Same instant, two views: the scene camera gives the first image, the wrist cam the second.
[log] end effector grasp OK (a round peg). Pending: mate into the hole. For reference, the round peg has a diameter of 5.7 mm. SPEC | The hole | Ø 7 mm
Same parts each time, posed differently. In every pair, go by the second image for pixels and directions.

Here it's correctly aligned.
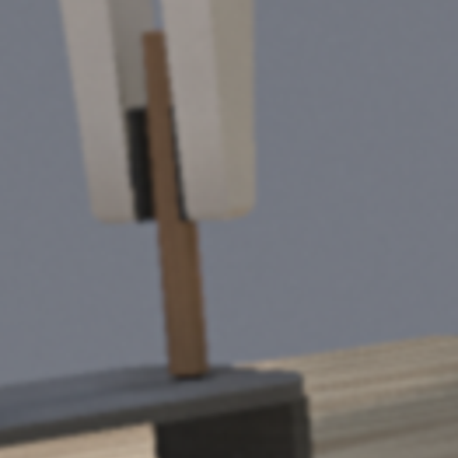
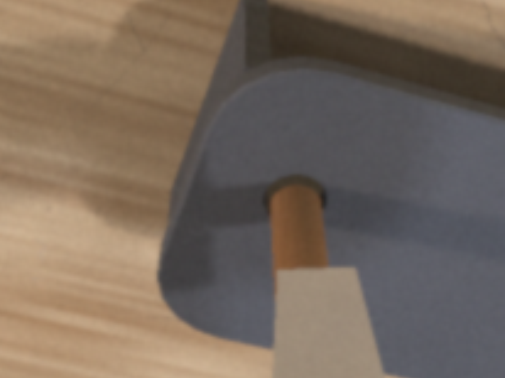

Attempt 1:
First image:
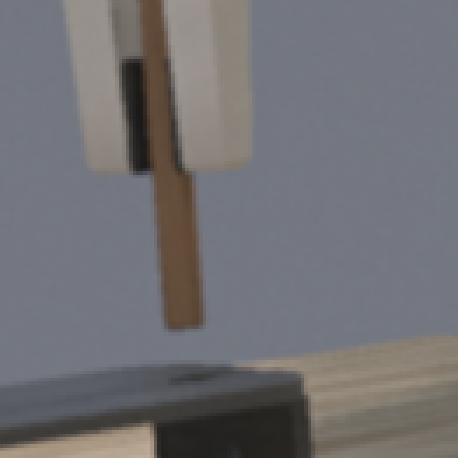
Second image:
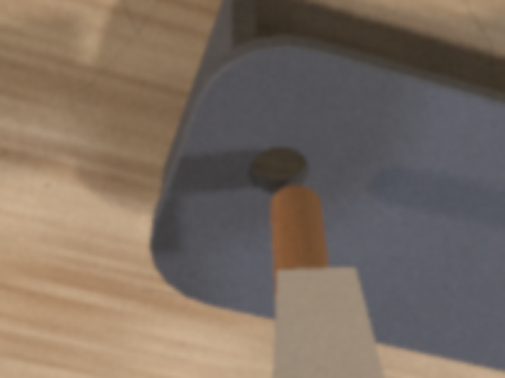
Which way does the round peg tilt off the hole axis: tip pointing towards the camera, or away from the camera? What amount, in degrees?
Away, 0.1 degrees

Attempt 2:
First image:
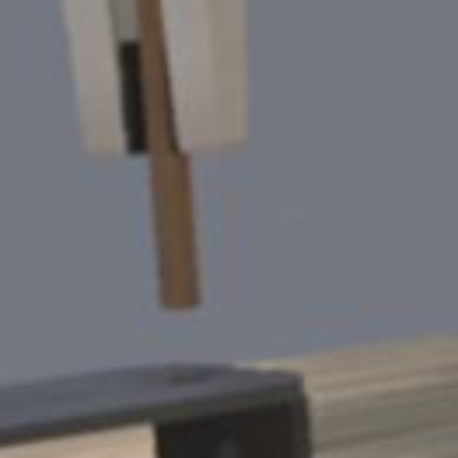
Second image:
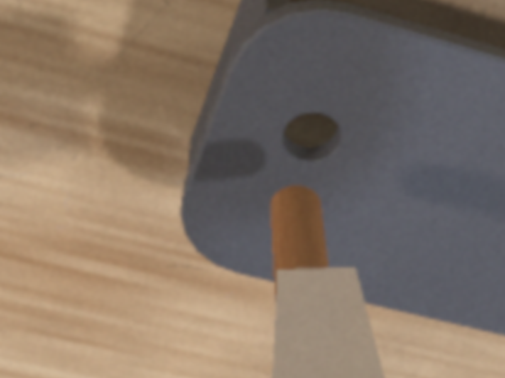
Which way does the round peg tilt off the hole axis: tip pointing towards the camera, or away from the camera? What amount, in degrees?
0.0 degrees

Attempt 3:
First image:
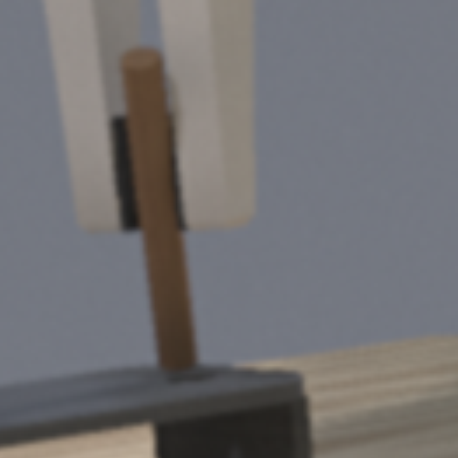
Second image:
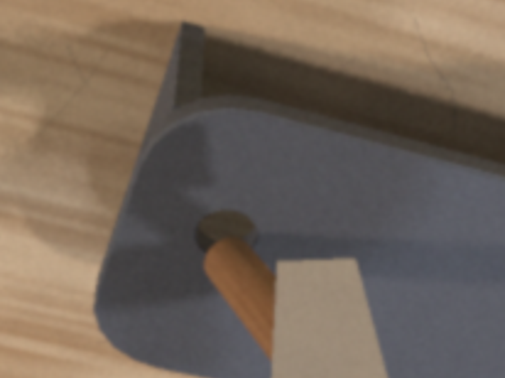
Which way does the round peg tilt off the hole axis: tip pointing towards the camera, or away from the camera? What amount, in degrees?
Away, 14.3 degrees
